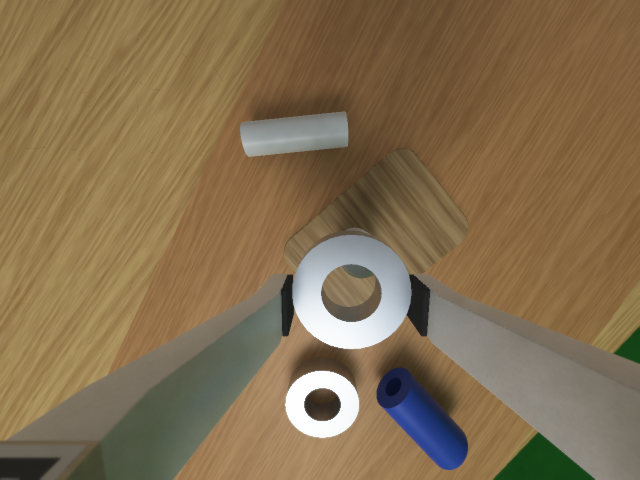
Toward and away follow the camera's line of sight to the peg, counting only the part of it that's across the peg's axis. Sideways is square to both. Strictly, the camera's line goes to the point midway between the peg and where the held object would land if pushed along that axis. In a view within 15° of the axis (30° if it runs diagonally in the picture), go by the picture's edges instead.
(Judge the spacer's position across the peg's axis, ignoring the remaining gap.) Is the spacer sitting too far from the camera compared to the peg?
Yes
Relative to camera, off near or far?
Far
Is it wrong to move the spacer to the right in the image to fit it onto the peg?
No
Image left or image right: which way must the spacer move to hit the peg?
Image right
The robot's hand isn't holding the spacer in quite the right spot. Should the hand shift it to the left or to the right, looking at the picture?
It should shift it to the right.
